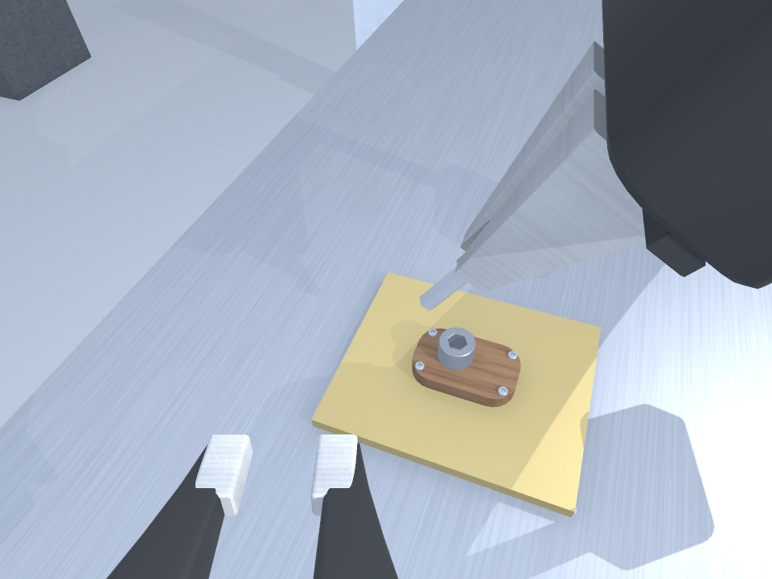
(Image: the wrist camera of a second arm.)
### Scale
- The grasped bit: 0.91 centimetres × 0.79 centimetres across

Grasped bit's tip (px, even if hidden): [426, 302]
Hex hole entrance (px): [457, 341]
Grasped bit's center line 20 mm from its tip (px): [452, 281]
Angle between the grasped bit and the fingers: 0.0°
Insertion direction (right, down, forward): [0.03, 0.66, 0.75]
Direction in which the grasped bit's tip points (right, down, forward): [-0.52, 0.48, 0.71]
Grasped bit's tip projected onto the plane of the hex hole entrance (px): [424, 336]
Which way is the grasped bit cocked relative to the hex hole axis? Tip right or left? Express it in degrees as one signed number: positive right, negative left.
-33.5
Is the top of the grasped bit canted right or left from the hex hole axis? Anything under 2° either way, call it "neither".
Right
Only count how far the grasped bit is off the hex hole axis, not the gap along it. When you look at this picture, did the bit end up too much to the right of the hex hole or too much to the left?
left
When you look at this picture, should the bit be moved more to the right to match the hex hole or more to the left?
right
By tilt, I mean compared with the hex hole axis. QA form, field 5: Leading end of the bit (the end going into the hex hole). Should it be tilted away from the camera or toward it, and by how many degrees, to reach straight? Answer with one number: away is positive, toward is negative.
-2.5°
